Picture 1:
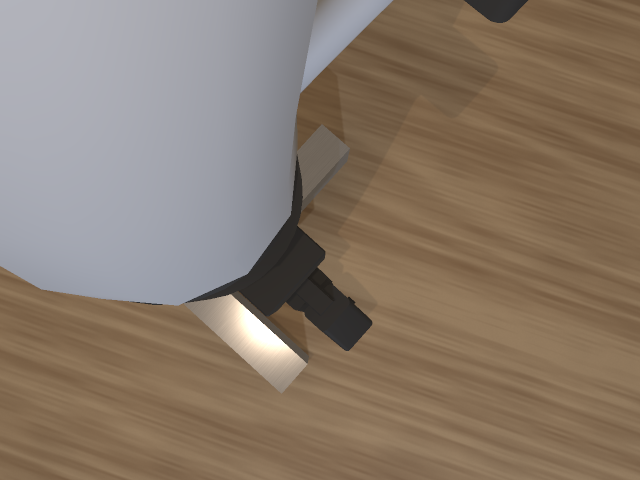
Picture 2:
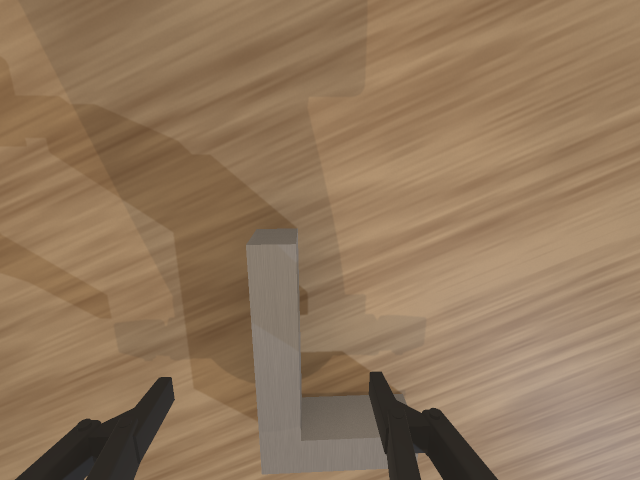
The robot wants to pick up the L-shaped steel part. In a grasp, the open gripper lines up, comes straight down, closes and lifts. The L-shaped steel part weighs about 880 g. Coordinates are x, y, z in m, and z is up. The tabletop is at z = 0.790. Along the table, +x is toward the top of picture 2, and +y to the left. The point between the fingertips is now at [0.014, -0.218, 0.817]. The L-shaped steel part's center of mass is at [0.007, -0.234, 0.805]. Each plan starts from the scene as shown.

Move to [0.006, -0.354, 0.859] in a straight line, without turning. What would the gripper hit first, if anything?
Nothing

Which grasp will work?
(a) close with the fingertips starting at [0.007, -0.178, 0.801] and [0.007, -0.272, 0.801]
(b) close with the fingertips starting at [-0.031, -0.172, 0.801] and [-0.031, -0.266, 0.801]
(a)

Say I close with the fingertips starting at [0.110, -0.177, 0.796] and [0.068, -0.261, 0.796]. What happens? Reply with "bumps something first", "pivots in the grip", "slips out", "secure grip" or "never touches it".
slips out

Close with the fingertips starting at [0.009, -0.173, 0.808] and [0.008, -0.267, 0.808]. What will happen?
It's held firmly, and lifts cleanly.

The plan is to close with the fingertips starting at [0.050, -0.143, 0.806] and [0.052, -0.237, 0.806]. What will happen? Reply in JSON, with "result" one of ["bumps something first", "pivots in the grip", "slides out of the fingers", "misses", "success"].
{"result": "pivots in the grip"}

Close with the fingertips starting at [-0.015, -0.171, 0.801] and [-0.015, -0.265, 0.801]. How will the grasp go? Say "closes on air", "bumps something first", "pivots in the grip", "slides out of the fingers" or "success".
bumps something first
